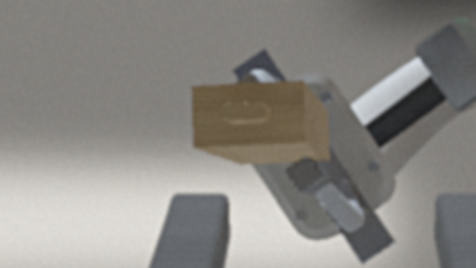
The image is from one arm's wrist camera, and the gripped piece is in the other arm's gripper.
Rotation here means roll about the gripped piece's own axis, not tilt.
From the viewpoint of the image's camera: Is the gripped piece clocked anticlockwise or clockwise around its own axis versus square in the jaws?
Clockwise

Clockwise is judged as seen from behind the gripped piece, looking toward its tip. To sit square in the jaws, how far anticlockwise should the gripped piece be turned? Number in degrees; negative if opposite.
-32
